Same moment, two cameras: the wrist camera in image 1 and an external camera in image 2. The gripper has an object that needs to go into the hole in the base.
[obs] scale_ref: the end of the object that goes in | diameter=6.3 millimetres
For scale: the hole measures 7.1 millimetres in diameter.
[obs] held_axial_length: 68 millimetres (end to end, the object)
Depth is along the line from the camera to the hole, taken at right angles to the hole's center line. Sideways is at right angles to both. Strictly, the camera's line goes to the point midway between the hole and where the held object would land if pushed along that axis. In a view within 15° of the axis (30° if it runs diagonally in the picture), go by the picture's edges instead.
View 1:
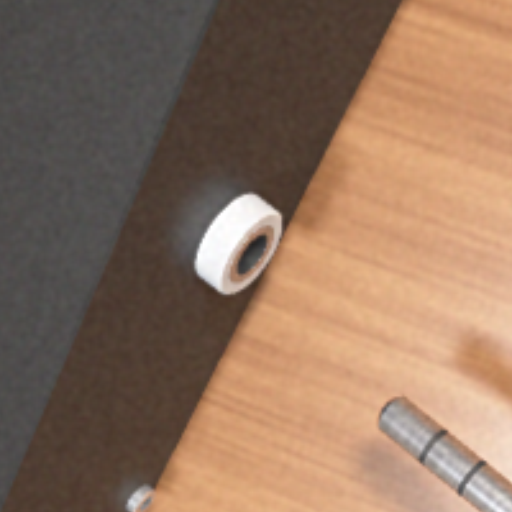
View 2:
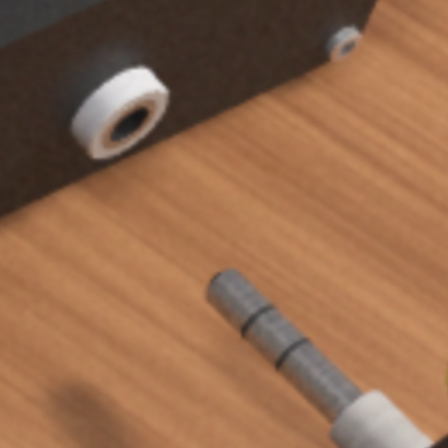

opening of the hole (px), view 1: (251,254)
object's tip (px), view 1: (387,409)
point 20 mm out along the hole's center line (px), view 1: (356,336)
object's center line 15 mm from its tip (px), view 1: (462,470)
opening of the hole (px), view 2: (129,124)
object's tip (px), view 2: (217,281)
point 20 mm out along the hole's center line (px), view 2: (211,218)
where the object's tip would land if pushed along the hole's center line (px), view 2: (95,140)
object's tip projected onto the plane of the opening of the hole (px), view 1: (234,289)

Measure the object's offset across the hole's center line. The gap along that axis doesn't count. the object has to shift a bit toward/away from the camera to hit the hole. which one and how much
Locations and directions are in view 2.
away, 3.5 mm

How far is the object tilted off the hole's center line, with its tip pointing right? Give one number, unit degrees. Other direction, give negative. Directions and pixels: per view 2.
-4

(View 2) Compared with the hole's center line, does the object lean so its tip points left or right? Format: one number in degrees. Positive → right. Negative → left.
-4

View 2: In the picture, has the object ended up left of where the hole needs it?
Yes

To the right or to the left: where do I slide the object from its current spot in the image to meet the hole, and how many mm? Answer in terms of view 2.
To the right, 5.2 mm

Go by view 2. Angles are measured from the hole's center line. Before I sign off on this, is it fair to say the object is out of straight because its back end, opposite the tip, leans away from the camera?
No

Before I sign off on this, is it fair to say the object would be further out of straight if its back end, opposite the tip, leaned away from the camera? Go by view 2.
No
